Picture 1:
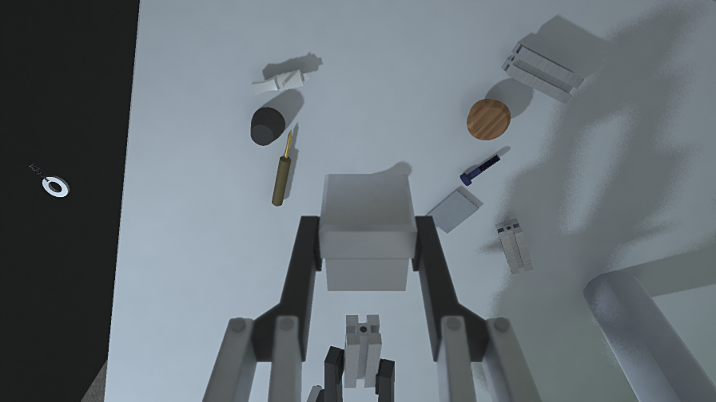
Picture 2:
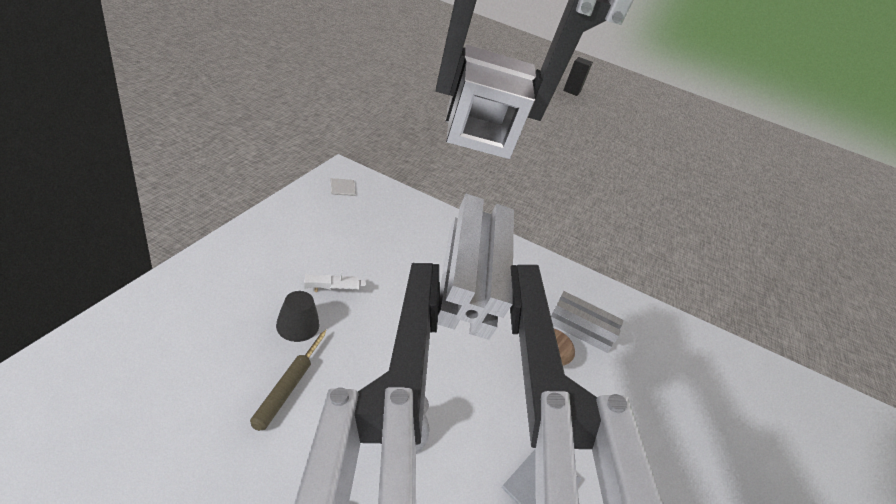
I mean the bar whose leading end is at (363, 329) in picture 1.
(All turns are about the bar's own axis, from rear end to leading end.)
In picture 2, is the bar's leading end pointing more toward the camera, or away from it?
away
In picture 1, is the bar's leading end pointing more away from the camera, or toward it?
toward
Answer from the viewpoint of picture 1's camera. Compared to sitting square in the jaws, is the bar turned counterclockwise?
yes
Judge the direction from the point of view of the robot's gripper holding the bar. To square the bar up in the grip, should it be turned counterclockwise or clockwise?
counterclockwise
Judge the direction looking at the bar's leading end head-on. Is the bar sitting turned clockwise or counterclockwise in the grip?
counterclockwise
